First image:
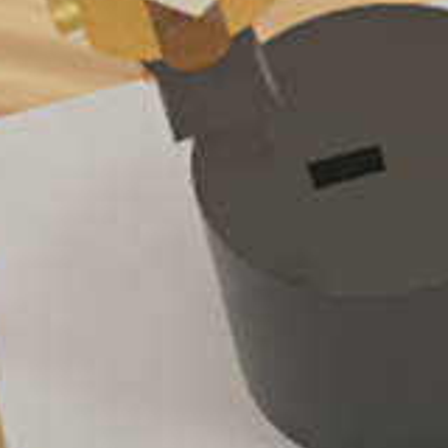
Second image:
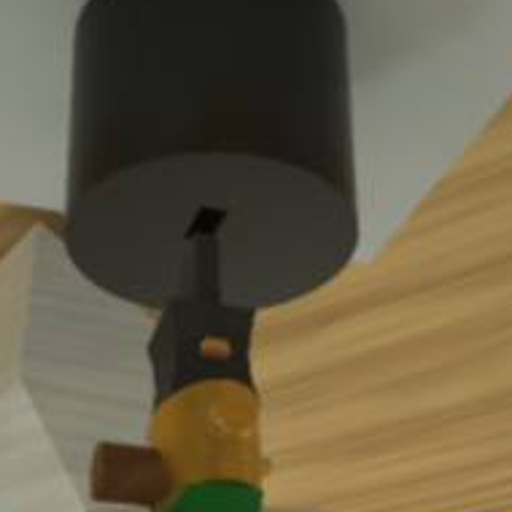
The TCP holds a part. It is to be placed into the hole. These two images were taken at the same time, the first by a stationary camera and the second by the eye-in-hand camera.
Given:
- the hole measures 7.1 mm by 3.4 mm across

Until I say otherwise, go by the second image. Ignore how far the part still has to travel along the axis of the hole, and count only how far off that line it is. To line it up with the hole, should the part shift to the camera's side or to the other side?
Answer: the other side

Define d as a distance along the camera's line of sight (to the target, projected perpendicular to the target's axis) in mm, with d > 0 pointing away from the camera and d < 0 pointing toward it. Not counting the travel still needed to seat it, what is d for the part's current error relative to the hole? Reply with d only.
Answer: -10.2

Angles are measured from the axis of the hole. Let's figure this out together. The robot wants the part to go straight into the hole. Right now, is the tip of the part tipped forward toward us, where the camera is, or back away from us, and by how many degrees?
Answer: Back away from us, 5 degrees.

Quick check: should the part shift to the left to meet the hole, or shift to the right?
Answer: It should shift to the right.

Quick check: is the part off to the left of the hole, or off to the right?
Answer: It's off to the left.

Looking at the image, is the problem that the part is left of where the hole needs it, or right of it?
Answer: It's left of it.
